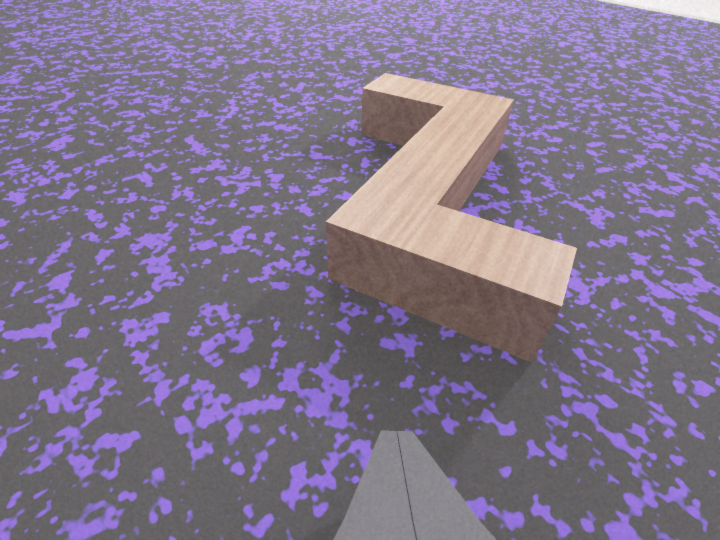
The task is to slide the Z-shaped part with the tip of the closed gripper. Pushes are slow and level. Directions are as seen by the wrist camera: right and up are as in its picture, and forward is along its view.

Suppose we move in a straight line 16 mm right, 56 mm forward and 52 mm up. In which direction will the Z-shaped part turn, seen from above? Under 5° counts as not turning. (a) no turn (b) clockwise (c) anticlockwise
a
